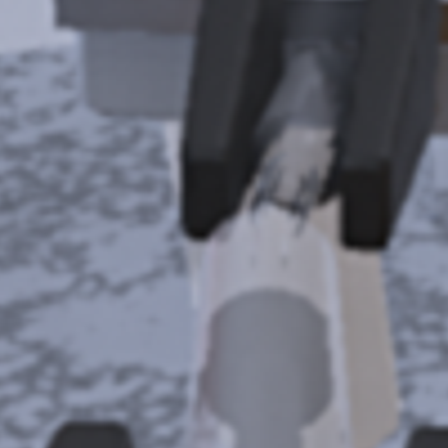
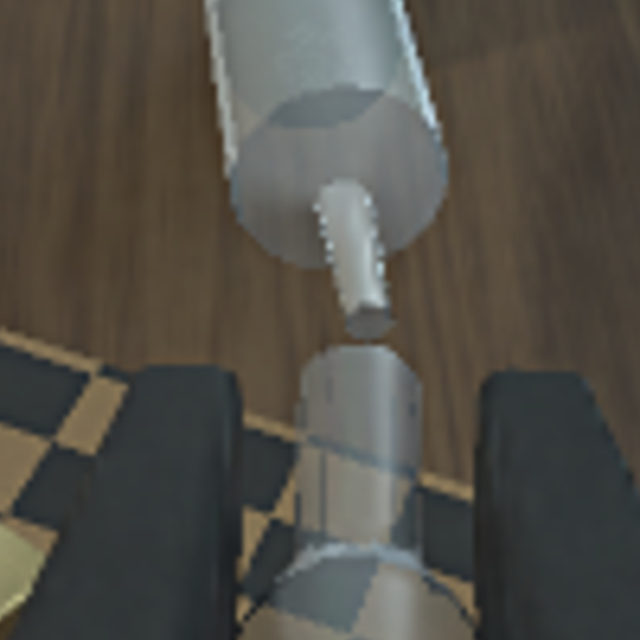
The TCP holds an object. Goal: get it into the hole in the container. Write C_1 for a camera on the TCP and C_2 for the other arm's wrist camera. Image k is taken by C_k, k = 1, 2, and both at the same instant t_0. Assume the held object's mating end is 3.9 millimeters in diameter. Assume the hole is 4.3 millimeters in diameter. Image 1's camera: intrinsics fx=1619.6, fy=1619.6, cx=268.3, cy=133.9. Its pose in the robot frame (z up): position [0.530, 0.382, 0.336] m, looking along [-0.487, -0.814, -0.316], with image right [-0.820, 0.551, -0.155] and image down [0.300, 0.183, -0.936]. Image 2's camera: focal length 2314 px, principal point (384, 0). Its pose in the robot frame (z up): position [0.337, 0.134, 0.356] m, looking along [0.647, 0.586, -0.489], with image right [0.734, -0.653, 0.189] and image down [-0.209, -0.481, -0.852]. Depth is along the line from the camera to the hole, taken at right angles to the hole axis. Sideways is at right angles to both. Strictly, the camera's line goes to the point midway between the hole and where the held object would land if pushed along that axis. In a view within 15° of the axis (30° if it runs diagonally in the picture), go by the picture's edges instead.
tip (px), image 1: (269, 214)
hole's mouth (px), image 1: (278, 213)
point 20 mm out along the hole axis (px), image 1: (258, 266)
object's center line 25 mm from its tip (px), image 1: (268, 302)
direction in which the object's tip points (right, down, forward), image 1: [0.00, -0.35, 0.93]
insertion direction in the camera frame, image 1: [0.13, -0.27, 0.96]
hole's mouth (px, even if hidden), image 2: (359, 388)
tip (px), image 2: (369, 322)
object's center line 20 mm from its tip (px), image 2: (335, 160)
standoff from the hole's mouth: 4.8 mm
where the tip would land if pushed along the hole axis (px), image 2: (369, 371)
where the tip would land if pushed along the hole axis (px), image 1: (273, 202)

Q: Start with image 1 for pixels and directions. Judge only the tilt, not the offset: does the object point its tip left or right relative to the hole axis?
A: left

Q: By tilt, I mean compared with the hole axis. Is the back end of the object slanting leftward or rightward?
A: It slants rightward.

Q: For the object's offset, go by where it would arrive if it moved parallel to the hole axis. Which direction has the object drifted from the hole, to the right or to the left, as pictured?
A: It has drifted to the left.

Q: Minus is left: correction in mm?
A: 1.1 mm

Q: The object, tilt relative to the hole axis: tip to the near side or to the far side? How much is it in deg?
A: 2 degrees to the near side

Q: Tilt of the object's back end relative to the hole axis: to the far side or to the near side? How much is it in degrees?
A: 2 degrees to the far side

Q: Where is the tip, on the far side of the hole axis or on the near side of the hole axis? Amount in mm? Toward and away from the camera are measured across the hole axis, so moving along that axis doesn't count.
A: 1.2 mm to the near side

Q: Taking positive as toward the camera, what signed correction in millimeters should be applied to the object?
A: -1.2 mm
